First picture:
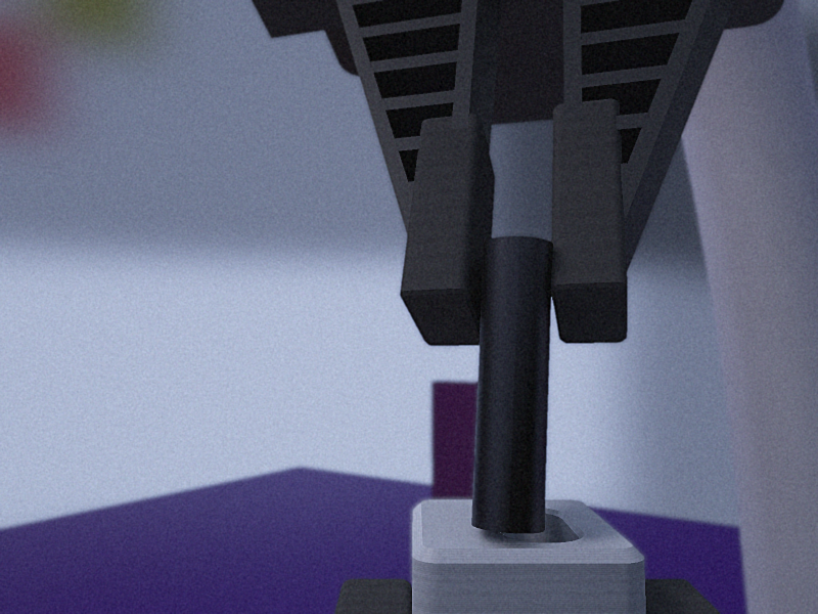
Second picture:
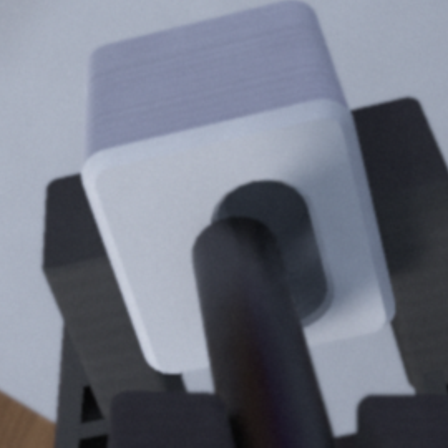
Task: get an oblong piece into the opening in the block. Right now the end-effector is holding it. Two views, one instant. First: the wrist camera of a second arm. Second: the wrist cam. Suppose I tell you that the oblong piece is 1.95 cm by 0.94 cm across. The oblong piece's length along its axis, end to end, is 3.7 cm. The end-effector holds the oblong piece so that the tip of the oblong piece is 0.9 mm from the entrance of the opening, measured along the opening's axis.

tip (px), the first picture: [506, 520]
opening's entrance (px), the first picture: [534, 522]
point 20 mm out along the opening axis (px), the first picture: [533, 379]
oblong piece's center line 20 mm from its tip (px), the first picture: [512, 373]
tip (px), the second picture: [241, 292]
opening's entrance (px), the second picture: [273, 258]
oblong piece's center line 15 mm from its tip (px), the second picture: [263, 390]
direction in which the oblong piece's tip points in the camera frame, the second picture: [-0.03, -0.35, 0.94]
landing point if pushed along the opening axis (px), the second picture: [240, 286]
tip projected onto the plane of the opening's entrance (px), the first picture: [506, 527]
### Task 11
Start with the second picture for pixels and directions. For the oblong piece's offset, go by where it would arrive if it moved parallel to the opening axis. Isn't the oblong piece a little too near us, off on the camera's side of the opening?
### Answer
No
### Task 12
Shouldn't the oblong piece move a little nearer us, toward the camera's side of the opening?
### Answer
Yes
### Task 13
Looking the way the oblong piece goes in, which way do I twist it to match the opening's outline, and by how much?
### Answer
Counterclockwise, 6°
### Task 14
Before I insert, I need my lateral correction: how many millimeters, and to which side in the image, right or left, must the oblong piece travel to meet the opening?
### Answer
4.0 mm, right
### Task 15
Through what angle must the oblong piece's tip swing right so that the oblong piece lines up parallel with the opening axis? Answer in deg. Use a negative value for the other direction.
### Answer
3
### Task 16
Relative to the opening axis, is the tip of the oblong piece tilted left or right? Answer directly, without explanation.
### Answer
left
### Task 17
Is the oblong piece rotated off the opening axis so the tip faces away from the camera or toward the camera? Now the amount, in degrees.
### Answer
4 degrees away
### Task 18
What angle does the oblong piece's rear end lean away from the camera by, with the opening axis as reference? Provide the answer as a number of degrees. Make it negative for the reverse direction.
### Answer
-4
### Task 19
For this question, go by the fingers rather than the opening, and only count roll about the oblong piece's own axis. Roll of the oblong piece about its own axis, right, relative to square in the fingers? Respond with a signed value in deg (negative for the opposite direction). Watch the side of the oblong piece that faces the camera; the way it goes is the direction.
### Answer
-10
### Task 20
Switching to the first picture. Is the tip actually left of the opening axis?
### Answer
yes
